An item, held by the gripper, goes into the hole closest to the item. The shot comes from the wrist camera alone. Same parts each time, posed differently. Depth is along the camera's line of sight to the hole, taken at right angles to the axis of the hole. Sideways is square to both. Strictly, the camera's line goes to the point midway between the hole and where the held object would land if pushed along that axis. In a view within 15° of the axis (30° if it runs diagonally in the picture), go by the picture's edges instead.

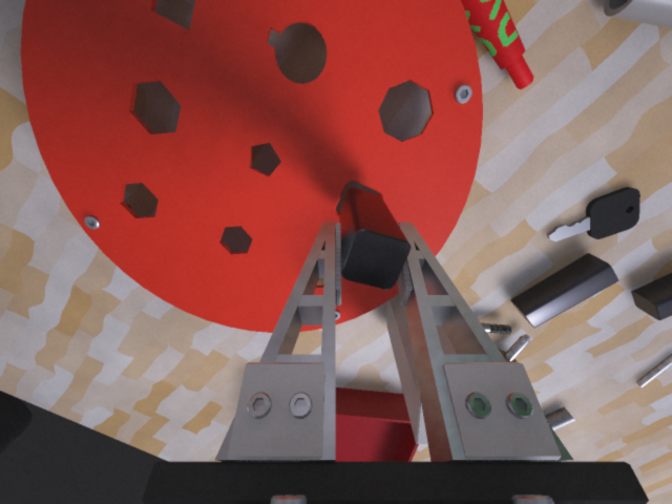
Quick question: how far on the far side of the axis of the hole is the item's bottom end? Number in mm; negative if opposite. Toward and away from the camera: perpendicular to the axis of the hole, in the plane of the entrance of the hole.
-0.3

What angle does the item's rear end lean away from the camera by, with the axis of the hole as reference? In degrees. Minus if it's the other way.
0
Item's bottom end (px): (360, 208)

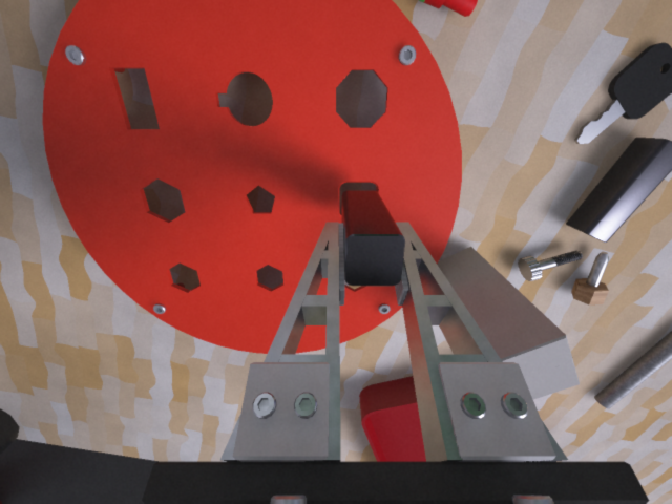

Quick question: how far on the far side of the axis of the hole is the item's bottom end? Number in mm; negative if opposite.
0.0

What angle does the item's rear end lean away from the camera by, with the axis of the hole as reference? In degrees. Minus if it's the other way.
0
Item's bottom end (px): (360, 208)

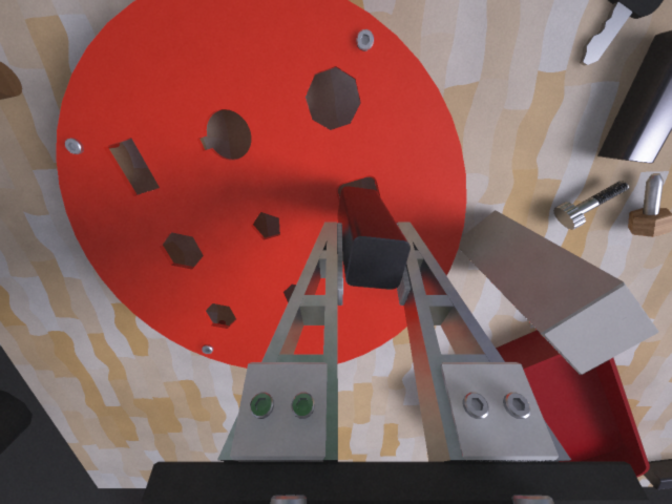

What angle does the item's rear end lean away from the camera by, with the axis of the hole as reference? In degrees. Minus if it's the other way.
3
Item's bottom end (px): (357, 205)

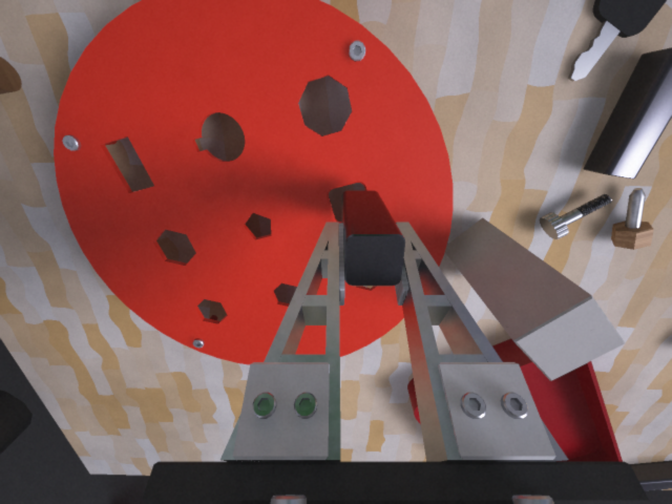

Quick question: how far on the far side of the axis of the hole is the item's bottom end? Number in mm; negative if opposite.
-0.5

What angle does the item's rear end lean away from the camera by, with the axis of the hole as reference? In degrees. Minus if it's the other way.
-1
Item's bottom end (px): (360, 208)

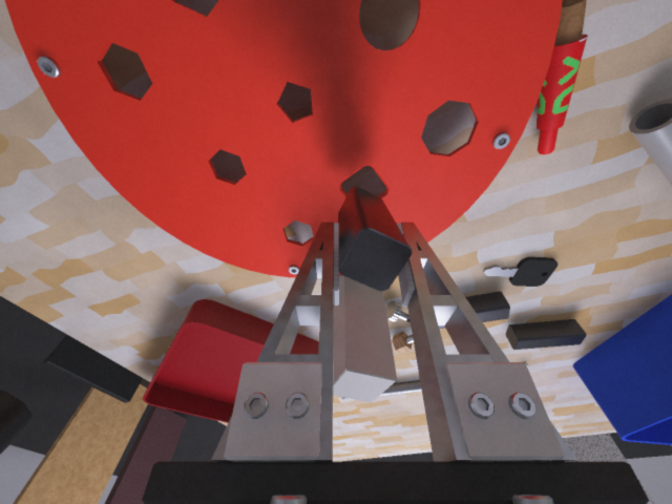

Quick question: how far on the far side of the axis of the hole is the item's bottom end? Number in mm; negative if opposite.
1.8

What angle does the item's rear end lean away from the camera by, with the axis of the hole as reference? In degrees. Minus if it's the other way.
-14
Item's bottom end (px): (360, 208)

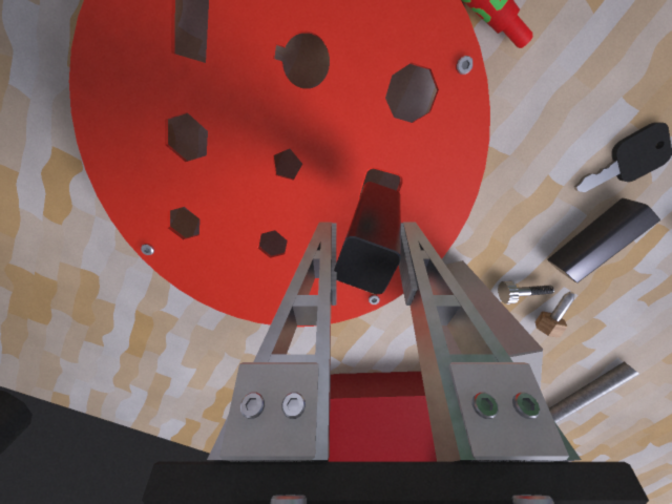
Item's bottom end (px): (377, 203)

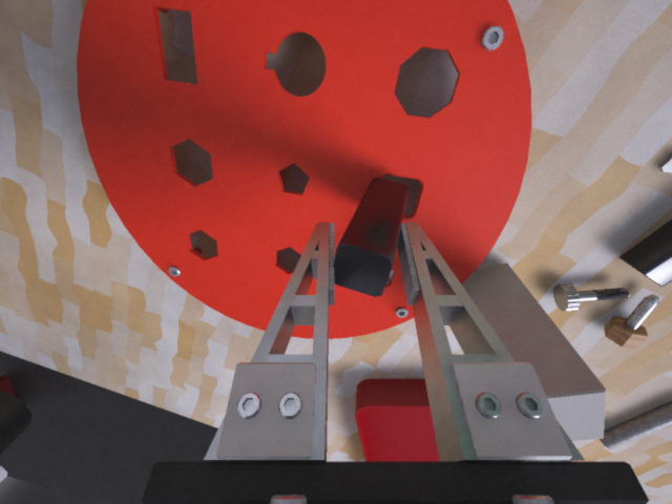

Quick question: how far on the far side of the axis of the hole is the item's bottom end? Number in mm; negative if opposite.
-1.8

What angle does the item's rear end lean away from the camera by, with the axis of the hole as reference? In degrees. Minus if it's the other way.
4
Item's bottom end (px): (386, 198)

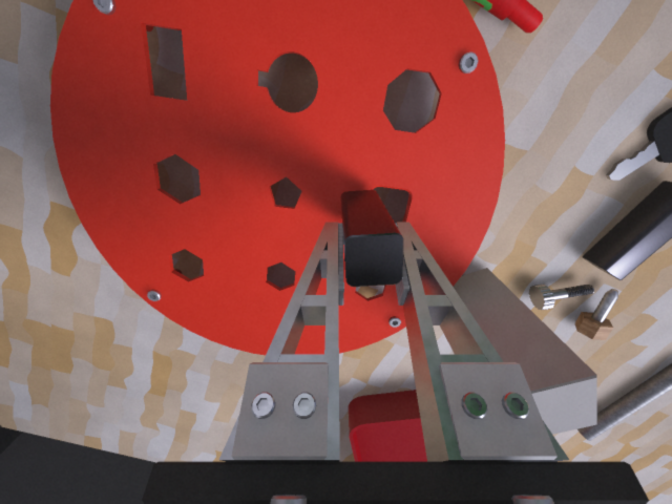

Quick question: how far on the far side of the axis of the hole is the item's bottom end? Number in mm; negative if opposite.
-6.5

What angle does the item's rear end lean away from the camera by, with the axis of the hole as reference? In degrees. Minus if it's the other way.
0
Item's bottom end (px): (359, 208)
